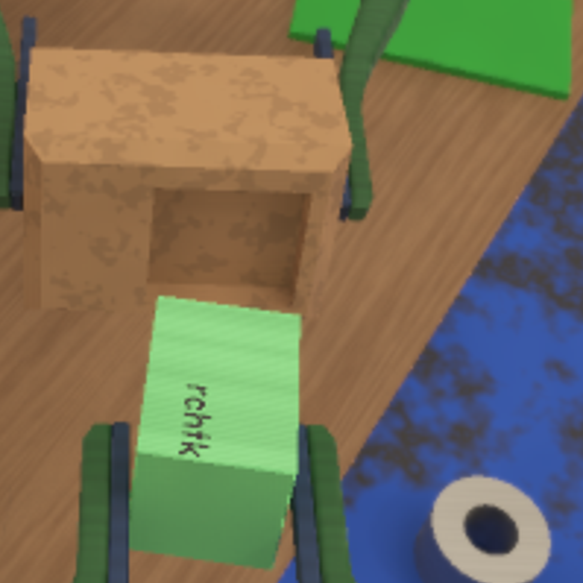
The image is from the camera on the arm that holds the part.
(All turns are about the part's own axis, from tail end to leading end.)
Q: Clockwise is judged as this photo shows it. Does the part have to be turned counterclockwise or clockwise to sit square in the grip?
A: counterclockwise
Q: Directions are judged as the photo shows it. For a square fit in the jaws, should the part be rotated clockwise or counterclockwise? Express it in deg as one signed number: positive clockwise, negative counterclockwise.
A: -5
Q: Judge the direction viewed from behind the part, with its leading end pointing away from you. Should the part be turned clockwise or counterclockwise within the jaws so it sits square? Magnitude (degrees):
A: counterclockwise, 5 degrees
